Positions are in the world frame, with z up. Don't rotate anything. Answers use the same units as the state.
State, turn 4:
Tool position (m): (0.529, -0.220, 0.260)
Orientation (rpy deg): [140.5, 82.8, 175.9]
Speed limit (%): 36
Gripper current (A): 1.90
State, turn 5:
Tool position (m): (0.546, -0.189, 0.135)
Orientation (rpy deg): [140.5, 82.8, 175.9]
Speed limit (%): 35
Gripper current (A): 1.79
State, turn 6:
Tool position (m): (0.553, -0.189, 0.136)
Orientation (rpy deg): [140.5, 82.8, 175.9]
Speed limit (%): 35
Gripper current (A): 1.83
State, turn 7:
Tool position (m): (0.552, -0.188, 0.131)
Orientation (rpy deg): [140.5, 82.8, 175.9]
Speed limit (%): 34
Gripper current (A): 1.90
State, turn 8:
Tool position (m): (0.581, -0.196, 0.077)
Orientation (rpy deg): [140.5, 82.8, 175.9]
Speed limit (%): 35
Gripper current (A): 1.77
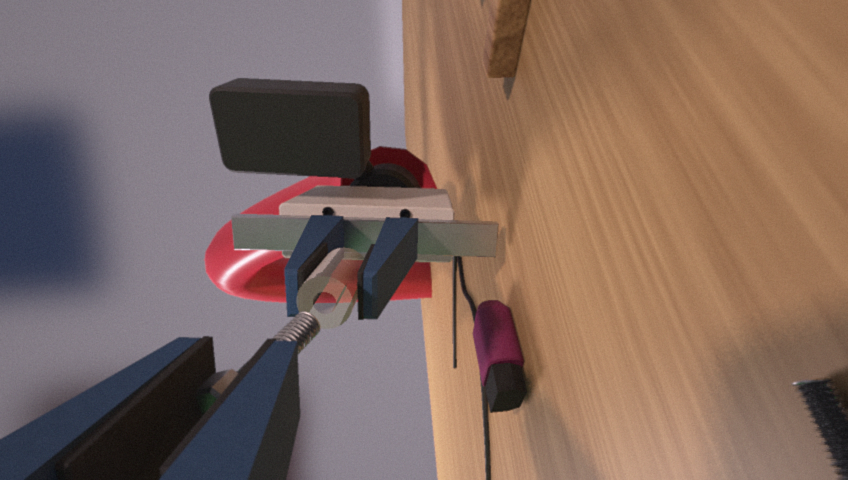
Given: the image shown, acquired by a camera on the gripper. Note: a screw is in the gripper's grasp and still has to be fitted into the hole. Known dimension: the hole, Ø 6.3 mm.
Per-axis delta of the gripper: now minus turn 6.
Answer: (0.028, -0.007, -0.059)
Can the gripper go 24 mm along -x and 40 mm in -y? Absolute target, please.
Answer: (0.557, -0.236, 0.077)
